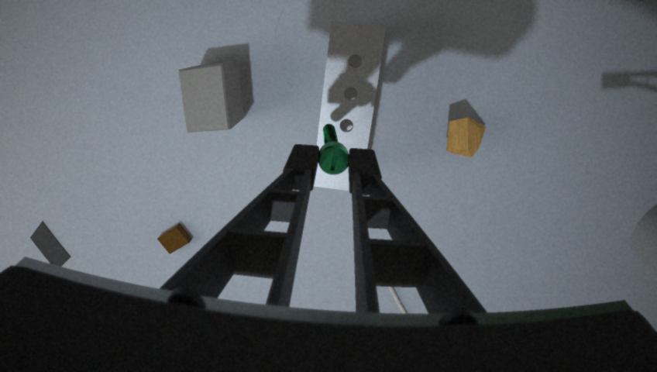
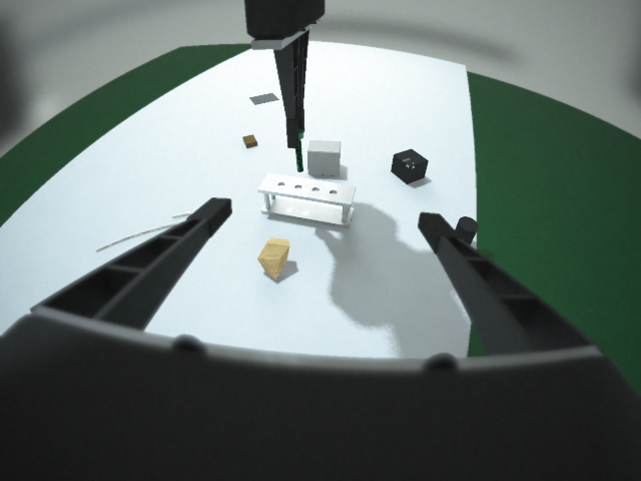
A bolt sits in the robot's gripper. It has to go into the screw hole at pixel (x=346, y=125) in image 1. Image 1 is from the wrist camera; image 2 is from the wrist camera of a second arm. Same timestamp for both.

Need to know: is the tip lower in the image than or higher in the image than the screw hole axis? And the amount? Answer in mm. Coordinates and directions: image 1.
1.0 mm higher
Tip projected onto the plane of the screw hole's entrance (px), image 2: (300,181)
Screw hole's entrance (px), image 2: (298,186)
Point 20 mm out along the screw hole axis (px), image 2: (297,169)
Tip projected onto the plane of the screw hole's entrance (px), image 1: (329,123)
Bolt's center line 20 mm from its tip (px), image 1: (331,141)
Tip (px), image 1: (328,129)
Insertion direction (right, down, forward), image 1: [0.04, -0.40, 0.92]
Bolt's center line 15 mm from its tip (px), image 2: (299,157)
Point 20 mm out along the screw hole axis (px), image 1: (347,135)
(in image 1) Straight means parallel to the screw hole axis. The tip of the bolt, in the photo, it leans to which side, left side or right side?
left
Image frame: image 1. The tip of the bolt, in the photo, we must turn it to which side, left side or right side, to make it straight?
right
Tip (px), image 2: (300,170)
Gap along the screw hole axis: 12.4 mm
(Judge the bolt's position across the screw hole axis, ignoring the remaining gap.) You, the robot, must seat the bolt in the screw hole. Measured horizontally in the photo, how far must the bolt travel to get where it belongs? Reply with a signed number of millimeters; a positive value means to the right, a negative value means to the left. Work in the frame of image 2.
-2.8 mm
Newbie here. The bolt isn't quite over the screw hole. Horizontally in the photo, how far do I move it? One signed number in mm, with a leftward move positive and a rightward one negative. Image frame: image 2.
+2.8 mm
